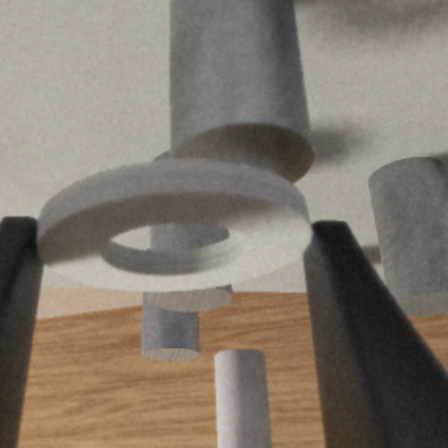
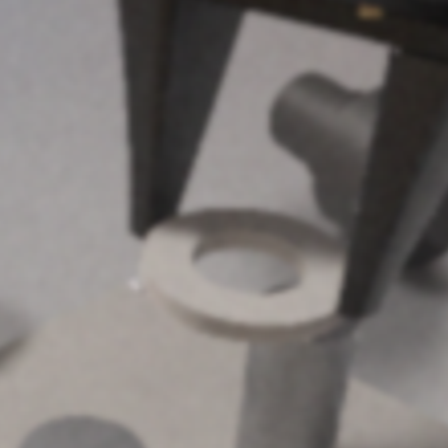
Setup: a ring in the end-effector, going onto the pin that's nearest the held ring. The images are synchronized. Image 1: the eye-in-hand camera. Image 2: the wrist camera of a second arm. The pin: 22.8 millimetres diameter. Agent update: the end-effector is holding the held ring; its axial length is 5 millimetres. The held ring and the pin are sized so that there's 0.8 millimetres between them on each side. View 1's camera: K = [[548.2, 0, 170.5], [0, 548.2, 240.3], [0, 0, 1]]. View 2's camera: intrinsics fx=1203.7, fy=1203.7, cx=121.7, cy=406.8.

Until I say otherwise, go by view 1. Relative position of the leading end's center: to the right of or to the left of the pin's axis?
left
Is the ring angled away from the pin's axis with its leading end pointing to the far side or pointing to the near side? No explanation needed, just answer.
near side
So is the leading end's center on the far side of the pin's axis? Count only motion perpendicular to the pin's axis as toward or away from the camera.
yes
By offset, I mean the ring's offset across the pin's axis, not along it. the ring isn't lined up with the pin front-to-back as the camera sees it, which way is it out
back, away from the camera
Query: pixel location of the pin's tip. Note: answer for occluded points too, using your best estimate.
(241, 165)
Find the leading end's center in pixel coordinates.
(173, 225)
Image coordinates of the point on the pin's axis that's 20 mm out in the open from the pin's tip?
(249, 283)
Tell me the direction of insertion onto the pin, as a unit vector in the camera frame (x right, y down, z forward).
[-0.01, -0.91, 0.41]
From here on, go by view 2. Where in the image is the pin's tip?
(307, 312)
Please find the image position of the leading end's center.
(246, 281)
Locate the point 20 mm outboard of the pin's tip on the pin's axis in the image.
(321, 227)
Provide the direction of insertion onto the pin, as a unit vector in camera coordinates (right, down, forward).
[-0.05, 0.81, 0.59]
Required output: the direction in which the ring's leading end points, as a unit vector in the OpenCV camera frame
[-0.07, 0.77, 0.63]
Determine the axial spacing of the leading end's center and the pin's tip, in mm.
6.7
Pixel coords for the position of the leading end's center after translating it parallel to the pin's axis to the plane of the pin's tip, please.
(243, 309)
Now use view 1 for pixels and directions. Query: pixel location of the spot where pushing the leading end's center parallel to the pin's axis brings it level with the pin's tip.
(173, 190)
